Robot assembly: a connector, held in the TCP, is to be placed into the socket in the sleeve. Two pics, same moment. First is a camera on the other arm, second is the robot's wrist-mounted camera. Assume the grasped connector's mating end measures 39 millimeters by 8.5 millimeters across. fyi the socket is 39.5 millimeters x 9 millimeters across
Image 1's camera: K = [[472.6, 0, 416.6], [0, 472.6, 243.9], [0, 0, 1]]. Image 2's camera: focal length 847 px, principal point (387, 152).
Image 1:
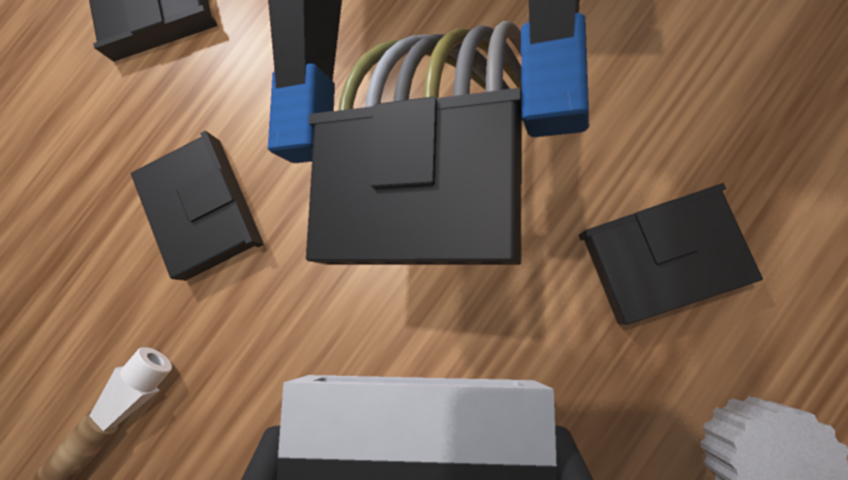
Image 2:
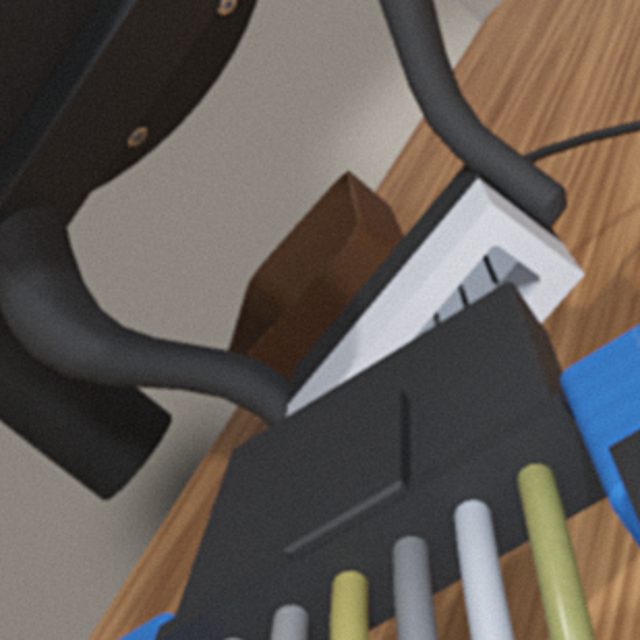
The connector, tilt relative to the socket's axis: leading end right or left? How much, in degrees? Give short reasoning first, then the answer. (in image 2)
Leading end at (386, 394)
20 mm back along its center line: (382, 503)
If it were straight, that would be at (395, 507)
The difference has a component of 11.7 px left
At about 10.84 px/mm, that's 11.7 / 10.84 = 1.1 mm
Its back end leans asin(1.1 / 20) = 3° that way, so its leading end points right
Answer: 3° right
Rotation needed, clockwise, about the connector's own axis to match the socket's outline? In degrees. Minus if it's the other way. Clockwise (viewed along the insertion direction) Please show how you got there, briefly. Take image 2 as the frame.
Across its leading end, its midline runs from (250, 477) to (530, 307)
Matched to the socket, that would run from (285, 510) to (495, 270)
So it's rolled about 18° clockwise
Answer: -18
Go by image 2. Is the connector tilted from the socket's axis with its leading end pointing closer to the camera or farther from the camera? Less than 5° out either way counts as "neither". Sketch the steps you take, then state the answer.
If it were straight, the connector would be seen about 30° from end-on
It's seen about 29° from end-on
Its back end leans 30 - 29 = 1° closer to the camera, so its leading end points farther from the camera
Answer: neither
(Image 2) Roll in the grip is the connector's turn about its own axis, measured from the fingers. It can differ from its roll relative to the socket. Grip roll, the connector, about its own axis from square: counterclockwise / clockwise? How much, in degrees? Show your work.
Across its leading end, its midline runs from (250, 477) to (530, 307)
Square in the fingers, that would run from (250, 477) to (530, 307)
So it's rolled about 0°
Answer: 0°
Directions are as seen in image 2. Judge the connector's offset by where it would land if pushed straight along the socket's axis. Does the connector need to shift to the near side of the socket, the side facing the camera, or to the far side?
far
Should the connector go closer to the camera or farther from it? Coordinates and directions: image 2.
Farther
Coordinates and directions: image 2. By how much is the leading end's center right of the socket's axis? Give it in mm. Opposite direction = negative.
-6.0
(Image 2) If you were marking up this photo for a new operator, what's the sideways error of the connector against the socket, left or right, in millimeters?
Left, 6.0 mm
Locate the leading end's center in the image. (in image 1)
(409, 262)
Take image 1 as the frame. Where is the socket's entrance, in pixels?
(418, 381)
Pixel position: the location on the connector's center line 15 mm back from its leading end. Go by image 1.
(412, 182)
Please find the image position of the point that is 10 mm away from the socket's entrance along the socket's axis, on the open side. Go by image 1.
(419, 328)
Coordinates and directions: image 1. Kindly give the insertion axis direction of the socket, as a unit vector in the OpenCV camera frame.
[-0.02, 0.98, -0.19]
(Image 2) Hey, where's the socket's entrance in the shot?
(430, 364)
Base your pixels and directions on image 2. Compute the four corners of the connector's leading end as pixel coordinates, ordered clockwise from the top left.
(228, 450), (510, 277), (550, 336), (271, 503)
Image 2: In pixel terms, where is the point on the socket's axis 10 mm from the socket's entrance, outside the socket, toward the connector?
(437, 401)
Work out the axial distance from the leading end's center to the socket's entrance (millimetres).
21.5
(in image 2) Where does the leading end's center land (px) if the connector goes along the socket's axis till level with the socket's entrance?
(380, 314)
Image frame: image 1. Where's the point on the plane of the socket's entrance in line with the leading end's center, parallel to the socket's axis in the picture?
(406, 386)
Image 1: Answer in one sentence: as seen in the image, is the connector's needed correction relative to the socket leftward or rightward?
Its needed correction is rightward.
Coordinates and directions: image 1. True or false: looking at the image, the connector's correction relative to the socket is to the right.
True
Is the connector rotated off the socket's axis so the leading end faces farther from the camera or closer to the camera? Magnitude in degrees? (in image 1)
3° farther
